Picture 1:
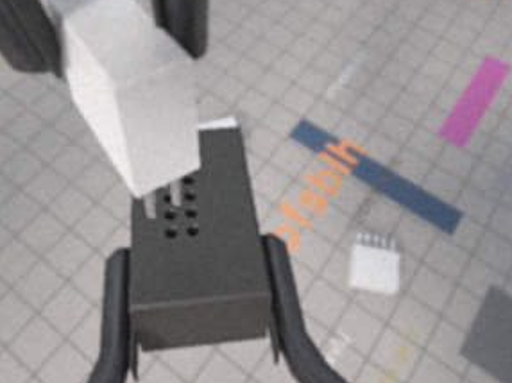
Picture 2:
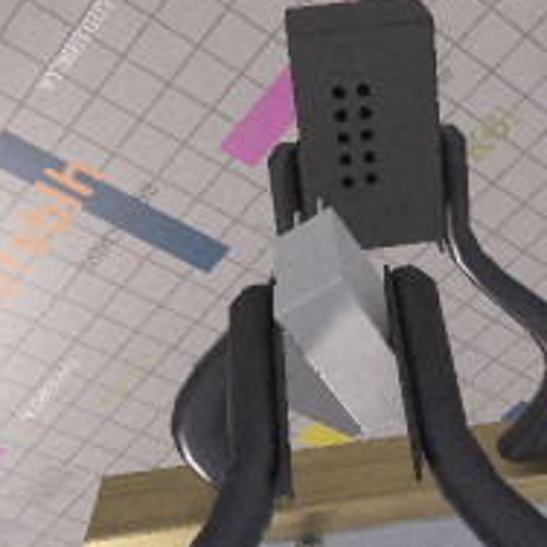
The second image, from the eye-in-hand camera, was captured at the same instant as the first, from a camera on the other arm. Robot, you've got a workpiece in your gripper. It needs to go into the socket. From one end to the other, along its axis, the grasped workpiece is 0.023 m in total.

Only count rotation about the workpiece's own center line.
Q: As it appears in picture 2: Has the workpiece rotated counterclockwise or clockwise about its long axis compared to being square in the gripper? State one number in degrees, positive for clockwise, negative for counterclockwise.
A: -26
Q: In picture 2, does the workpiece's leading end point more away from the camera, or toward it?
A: Away
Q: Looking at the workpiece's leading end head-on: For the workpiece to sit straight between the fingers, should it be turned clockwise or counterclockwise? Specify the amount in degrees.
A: Counterclockwise, 26°
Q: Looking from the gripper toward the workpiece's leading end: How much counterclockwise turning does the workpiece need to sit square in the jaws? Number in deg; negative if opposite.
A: -26
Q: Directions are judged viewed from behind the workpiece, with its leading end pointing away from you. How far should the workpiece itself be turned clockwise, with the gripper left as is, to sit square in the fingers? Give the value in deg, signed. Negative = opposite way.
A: +26
